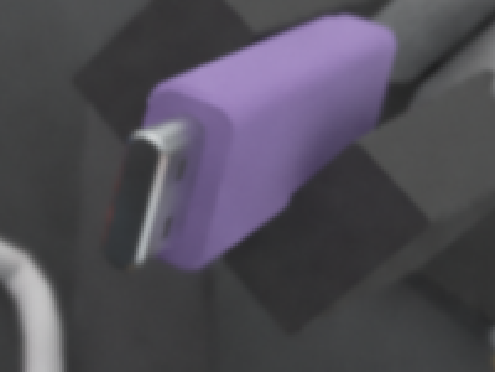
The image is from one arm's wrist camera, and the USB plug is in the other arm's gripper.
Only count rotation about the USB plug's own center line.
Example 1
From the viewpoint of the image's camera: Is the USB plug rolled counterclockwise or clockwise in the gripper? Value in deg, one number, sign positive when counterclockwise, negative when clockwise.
31
